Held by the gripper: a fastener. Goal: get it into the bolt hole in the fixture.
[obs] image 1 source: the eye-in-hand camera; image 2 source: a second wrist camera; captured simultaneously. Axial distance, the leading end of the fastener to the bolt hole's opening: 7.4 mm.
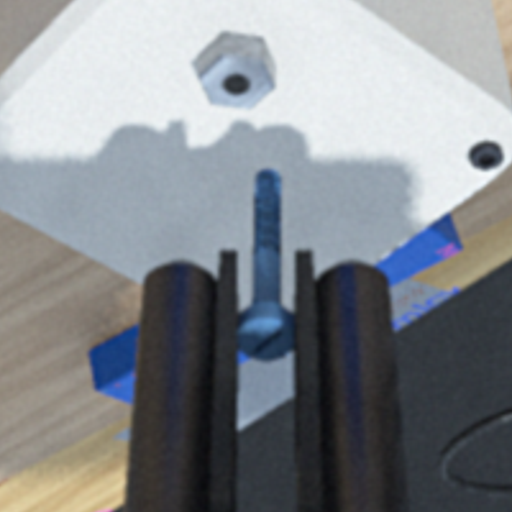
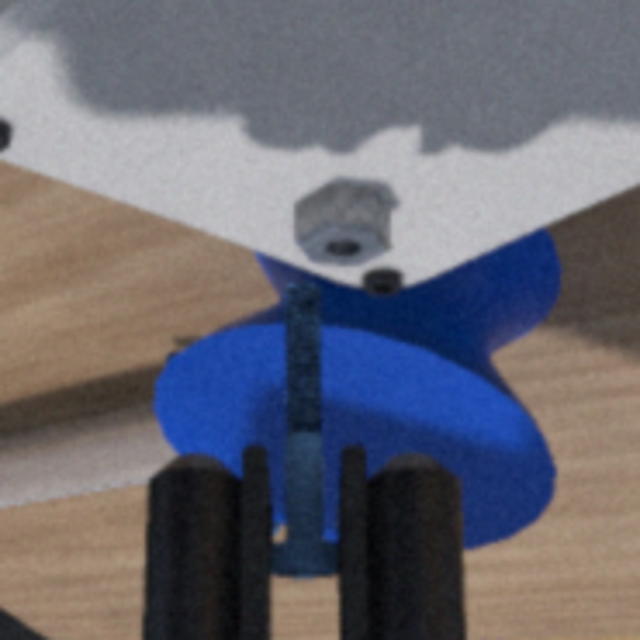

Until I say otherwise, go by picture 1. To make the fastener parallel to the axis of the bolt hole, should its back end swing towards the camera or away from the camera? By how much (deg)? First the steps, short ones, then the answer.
Tip at (268, 178)
20 mm back along its center line: (266, 314)
If it were straight, that would be at (267, 329)
The difference has a component of 13.7 px towards the camera
At about 6.67 px/mm, that's 13.7 / 6.67 = 2.1 mm
Its back end leans asin(2.1 / 20) = 6° that way, so its tip points away from the camera
Answer: Away, 6 degrees

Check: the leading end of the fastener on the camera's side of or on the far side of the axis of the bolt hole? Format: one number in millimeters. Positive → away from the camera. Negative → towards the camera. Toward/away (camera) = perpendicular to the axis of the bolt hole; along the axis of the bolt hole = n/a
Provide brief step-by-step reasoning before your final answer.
Picture 1: tip at (268, 178), bolt hole at (236, 84)
Picture 2: tip at (303, 288), bolt hole at (343, 248)
Let g be the gap along the axis, d the offset away from picture 1's camera, and s the offset to the right in picture 1
s ≈ 3.6 mm
In picture 1 it looks 10.0 mm out along the axis: 0.67 g + 0.75 d - 0.01 s = 10.0
In picture 2 it looks 3.3 mm out along the axis: 0.88 g - 0.47 d - 0.02 s = 3.3
Solving: g = 7.4 mm, d = 6.7 mm
Answer: 6.7

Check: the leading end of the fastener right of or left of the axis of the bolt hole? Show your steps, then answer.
Tip at (268, 178), bolt hole at (236, 84)
Gap along the axis ≈ 7.4 mm
Pushed straight in, it lands at (268, 130)
Its miss has a component of 32.7 px right
Scale that way ≈ 9.02 px/mm
Offset = 32.7 / 9.02 = 3.6 mm
Answer: Right
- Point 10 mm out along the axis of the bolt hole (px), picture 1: (234, 149)
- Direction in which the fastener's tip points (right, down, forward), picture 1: [0.01, -0.53, 0.85]
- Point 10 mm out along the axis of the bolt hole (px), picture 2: (344, 350)
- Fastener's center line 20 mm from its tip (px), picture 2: (304, 529)
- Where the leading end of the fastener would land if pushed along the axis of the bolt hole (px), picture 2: (303, 210)

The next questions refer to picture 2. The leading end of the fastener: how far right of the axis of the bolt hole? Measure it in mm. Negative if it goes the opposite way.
-3.4

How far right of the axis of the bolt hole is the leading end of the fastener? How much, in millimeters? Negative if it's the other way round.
-3.4
